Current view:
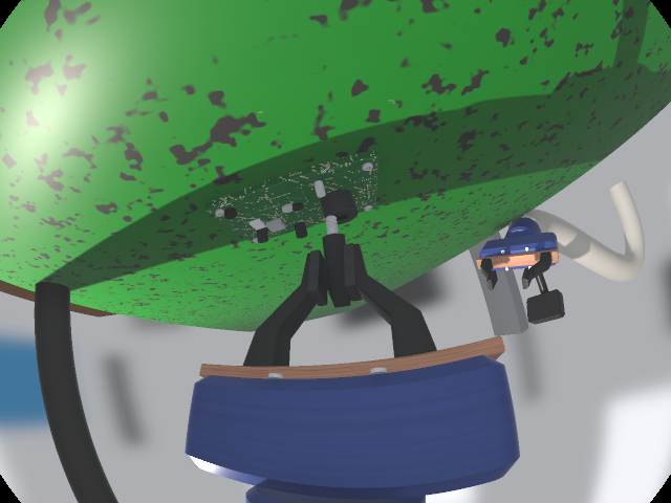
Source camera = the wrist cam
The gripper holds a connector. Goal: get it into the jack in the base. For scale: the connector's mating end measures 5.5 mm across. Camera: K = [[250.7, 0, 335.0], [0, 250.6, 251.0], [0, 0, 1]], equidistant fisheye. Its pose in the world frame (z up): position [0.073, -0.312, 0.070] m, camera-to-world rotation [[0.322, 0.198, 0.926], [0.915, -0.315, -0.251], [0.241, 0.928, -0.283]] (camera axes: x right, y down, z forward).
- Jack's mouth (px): (341, 217)
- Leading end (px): (330, 216)
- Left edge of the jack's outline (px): (336, 219)
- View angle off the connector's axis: 67°
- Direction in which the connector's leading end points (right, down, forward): [-0.13, -0.96, 0.25]

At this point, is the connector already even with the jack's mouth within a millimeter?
Yes
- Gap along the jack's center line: 0.4 mm
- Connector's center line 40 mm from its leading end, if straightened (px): (351, 293)
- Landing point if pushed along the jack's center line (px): (330, 216)

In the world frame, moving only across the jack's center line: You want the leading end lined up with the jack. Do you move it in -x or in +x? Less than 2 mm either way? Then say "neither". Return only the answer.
+x

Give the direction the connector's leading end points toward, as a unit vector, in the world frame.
[0.00, 0.12, -0.99]

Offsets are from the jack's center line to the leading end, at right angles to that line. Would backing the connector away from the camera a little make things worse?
No

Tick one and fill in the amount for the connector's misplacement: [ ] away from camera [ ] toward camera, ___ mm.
Toward camera, 5.8 mm

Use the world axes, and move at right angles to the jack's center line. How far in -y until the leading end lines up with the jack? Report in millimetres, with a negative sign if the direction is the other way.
-4.1

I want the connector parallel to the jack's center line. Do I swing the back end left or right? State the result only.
Right

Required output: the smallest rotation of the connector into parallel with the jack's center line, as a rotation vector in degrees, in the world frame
[-7, 0, 0]
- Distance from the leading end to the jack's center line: 8.0 mm
